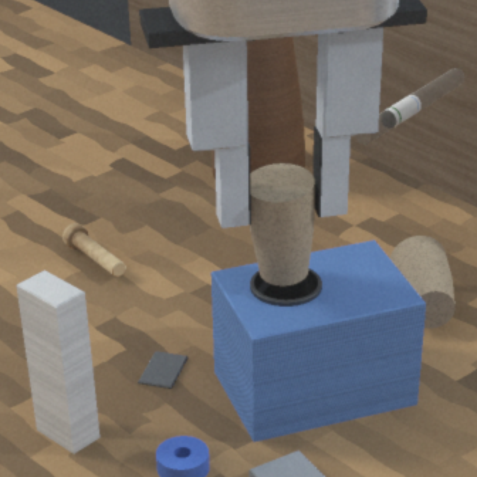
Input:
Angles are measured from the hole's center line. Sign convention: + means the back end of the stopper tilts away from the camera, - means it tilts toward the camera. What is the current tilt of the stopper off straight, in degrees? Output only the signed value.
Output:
-4
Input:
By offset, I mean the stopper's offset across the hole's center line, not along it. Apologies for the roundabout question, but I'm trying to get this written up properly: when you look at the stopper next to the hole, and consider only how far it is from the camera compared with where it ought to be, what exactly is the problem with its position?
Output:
It's too far from the camera
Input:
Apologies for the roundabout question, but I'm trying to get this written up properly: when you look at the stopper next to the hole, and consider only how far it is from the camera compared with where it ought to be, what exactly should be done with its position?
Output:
Move it closer to the camera
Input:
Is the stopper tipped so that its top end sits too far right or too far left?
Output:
left
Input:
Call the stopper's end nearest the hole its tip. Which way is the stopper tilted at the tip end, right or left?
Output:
Right
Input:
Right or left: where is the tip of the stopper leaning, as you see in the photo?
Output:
right
